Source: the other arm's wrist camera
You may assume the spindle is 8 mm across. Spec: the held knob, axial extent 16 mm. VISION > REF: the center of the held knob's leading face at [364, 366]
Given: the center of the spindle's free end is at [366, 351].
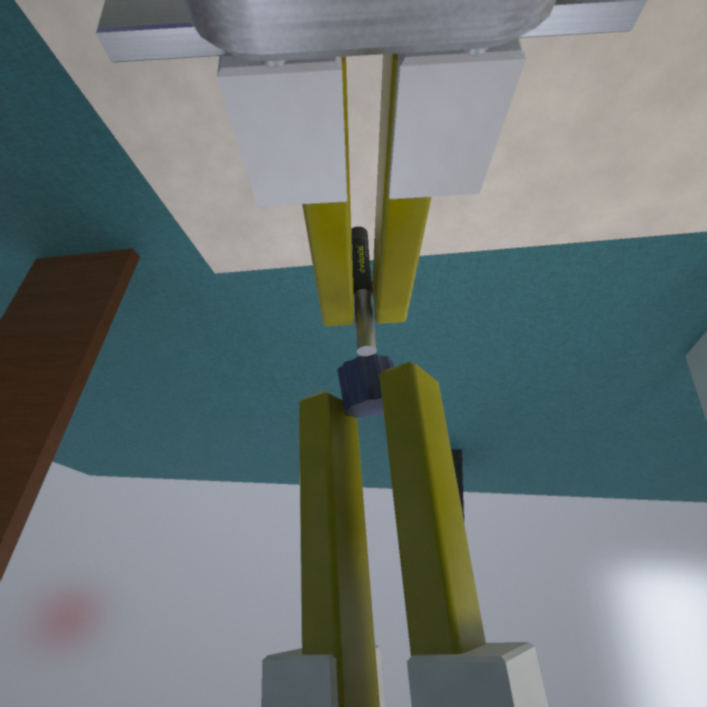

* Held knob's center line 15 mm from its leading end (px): [372, 405]
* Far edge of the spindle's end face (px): [367, 356]
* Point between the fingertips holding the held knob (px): [366, 388]
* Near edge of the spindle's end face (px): [366, 346]
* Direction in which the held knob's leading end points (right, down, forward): [-0.17, -0.90, 0.41]
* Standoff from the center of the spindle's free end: 13.5 mm
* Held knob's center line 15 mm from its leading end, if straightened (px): [367, 403]
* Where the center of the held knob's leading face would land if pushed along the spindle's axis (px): [362, 335]
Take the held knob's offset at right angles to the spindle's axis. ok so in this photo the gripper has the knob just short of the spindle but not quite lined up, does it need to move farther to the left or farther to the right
farther to the right
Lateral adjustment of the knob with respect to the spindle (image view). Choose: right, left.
Right
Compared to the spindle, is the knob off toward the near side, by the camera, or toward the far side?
Toward the near side, 11.5 mm.
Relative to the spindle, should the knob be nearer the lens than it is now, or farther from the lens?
Farther
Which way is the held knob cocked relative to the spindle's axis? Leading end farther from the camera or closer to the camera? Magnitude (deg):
Closer, 7°
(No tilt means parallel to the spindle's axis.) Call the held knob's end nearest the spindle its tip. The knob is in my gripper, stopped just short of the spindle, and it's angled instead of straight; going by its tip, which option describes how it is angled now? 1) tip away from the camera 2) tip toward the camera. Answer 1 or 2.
2
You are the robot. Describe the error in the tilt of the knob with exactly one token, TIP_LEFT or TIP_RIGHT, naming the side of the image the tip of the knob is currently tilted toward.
TIP_LEFT
